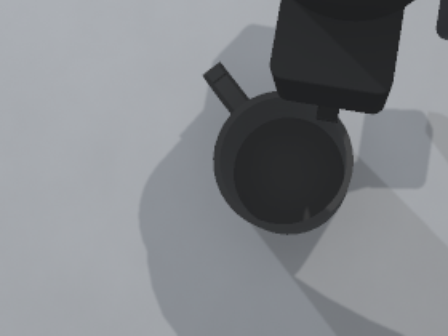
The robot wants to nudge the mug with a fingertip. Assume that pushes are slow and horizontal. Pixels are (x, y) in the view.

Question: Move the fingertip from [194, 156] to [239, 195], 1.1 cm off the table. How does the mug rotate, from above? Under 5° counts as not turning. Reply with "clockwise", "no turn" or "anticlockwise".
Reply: anticlockwise
